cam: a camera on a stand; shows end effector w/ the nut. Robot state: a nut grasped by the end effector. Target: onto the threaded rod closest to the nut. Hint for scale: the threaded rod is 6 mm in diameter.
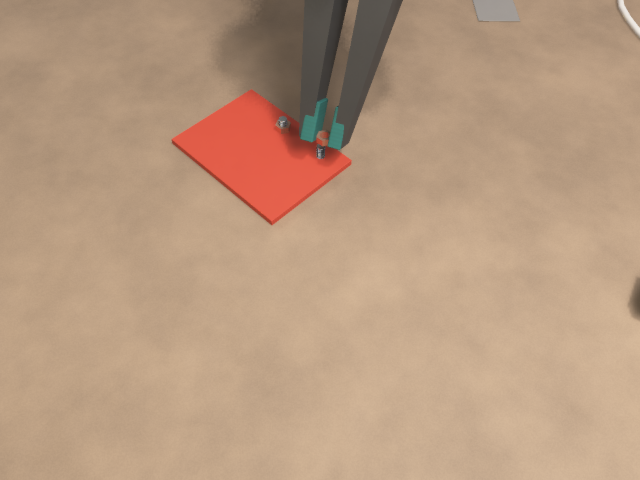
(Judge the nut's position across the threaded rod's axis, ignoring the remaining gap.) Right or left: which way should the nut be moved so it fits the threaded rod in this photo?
left
